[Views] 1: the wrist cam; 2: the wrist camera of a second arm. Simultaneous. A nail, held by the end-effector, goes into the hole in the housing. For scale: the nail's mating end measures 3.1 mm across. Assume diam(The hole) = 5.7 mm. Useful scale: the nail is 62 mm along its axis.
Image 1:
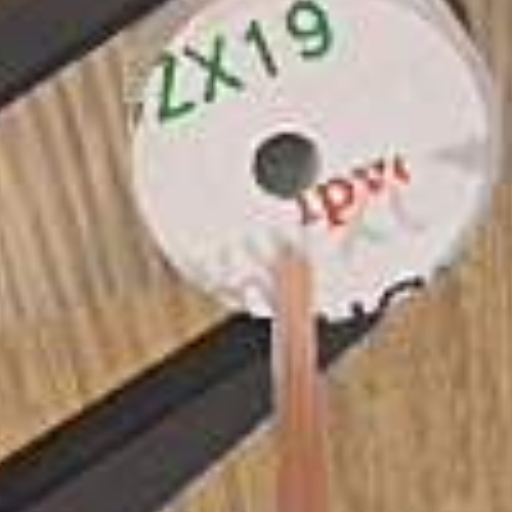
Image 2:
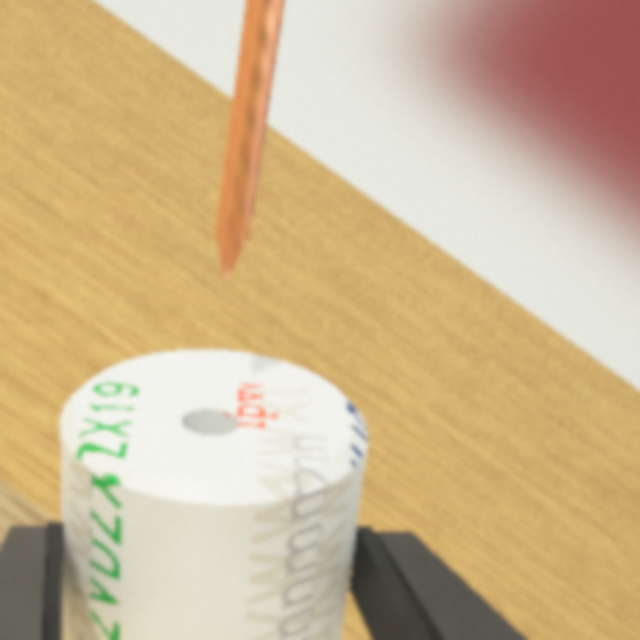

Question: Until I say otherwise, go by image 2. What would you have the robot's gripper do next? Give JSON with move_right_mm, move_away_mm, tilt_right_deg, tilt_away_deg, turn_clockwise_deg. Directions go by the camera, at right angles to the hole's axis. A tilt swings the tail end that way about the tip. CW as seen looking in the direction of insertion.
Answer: {"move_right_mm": -0.7, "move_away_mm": 1.6, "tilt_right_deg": -4, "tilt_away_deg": 6, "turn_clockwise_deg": 0}
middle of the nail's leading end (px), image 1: (288, 242)
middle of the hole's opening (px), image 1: (286, 165)
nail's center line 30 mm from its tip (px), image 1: (299, 439)
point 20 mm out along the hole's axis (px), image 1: (310, 245)
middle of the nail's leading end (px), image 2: (225, 278)
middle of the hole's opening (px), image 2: (209, 422)
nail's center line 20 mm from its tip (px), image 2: (257, 56)
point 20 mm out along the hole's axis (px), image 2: (221, 225)
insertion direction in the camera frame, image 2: [0.01, 0.86, 0.50]
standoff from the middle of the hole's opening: 15.7 mm
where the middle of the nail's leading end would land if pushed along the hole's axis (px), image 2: (216, 430)
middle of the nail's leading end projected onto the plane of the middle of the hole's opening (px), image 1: (271, 180)
